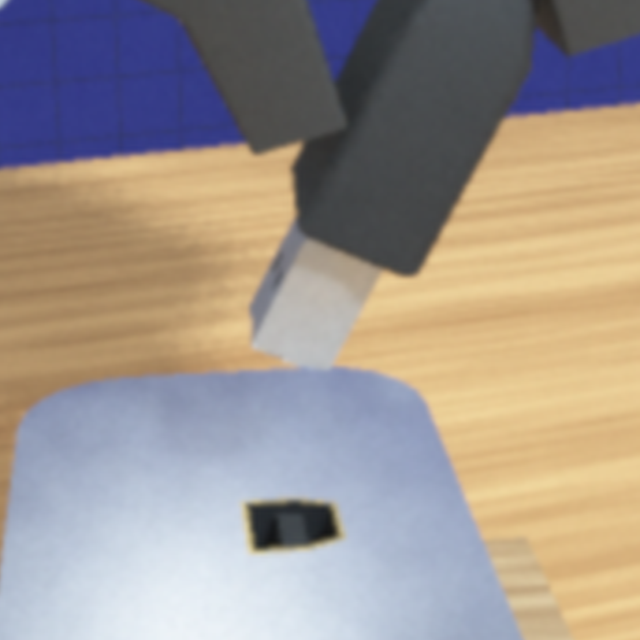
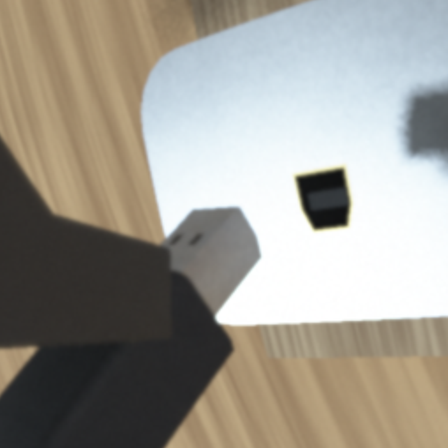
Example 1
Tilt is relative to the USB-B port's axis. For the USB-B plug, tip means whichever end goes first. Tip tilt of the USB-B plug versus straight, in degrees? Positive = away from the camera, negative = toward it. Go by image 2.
-9°
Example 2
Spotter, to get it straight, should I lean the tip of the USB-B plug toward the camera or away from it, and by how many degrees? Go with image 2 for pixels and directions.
Away from the camera, 9°
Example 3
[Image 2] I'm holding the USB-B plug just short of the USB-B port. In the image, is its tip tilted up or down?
Up
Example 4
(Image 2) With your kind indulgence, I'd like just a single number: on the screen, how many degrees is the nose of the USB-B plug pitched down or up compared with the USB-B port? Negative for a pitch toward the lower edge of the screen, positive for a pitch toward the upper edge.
+25°
